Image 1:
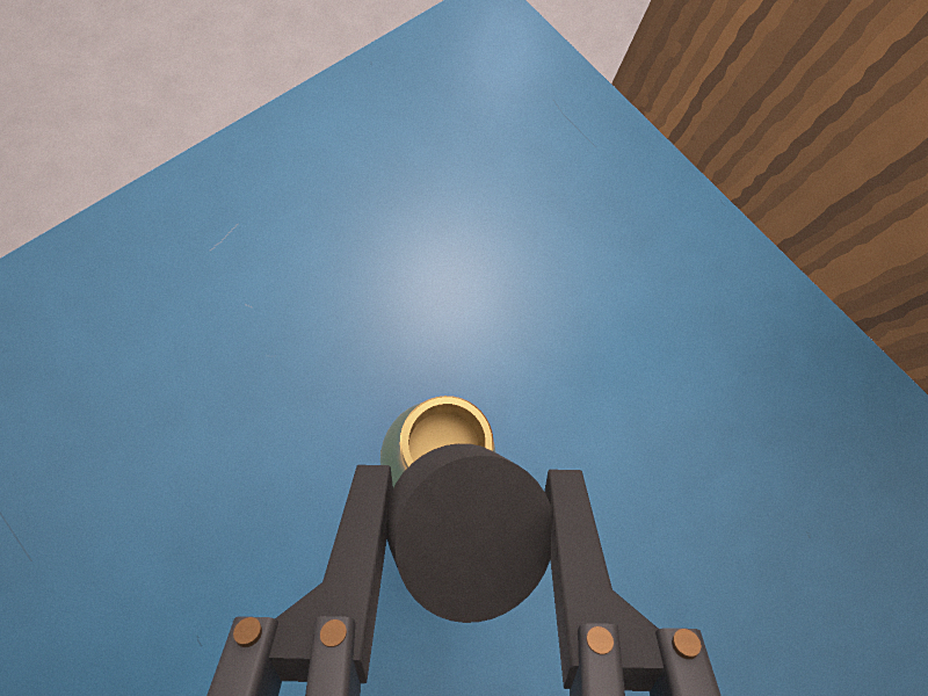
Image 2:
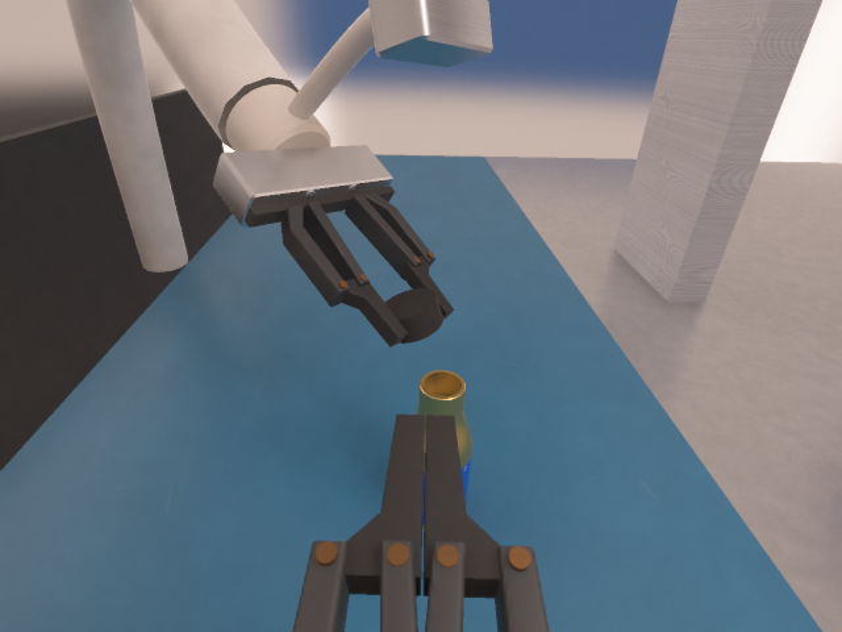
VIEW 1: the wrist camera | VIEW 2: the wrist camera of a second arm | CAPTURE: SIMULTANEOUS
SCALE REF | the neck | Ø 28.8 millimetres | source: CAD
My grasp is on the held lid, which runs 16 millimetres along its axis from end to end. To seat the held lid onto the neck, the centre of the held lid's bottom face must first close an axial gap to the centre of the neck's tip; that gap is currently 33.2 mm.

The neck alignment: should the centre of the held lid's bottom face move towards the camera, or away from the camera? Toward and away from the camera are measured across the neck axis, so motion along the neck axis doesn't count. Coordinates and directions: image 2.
Towards

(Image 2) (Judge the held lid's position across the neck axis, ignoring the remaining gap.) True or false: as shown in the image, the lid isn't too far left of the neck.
False

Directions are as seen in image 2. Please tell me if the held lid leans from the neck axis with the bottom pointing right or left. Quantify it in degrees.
18.6° right

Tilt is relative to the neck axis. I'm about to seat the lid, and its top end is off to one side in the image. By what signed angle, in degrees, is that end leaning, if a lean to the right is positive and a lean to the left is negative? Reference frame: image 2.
-18.6°
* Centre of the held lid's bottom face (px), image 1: [458, 516]
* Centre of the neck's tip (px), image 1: [447, 441]
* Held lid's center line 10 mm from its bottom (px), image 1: [469, 529]
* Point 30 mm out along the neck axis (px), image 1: [455, 427]
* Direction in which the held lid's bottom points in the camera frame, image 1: [-0.26, 0.00, 0.97]
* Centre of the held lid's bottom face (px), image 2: [415, 326]
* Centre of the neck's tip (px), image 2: [442, 383]
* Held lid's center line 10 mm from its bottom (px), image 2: [410, 312]
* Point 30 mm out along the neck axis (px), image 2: [445, 343]
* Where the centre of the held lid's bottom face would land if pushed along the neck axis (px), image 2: [414, 370]
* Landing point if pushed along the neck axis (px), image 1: [448, 516]
